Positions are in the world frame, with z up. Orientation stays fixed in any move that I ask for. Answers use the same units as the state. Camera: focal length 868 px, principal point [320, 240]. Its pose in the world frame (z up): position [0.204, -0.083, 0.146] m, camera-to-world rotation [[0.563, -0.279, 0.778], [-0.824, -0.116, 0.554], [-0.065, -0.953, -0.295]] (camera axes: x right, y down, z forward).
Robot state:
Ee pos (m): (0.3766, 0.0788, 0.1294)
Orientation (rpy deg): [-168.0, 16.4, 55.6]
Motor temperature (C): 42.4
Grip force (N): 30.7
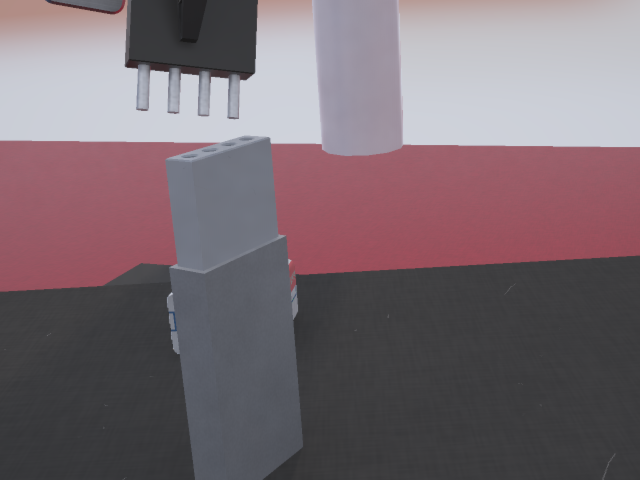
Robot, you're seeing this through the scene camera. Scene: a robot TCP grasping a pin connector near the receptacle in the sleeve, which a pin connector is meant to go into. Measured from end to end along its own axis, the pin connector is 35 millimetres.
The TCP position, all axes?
(0.3766, 0.0788, 0.1294)

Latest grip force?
30.7 N
